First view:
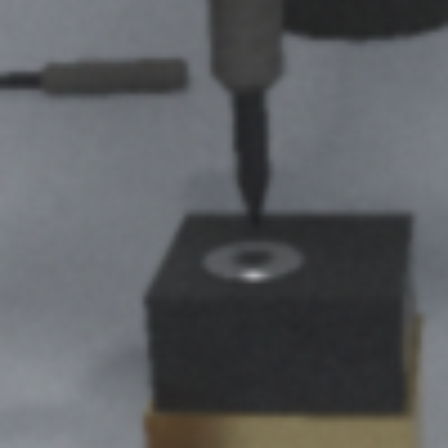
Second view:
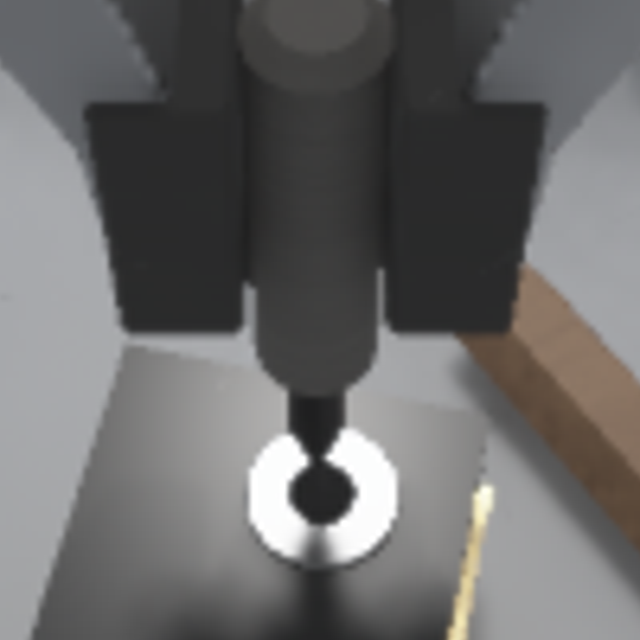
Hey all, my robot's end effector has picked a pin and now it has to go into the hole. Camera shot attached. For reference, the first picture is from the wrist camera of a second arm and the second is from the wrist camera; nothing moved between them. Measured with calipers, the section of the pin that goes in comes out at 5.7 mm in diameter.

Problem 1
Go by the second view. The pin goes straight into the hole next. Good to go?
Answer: Yes. It's lined up and straight, so slide it straight in.
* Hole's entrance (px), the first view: (252, 258)
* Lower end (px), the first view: (255, 228)
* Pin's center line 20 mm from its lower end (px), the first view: (249, 109)
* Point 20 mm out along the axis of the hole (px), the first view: (246, 140)
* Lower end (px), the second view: (316, 465)
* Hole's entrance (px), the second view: (322, 493)
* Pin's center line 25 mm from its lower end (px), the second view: (316, 344)
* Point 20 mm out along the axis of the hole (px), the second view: (323, 403)
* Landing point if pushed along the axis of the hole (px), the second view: (316, 487)
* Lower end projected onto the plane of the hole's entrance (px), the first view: (257, 259)
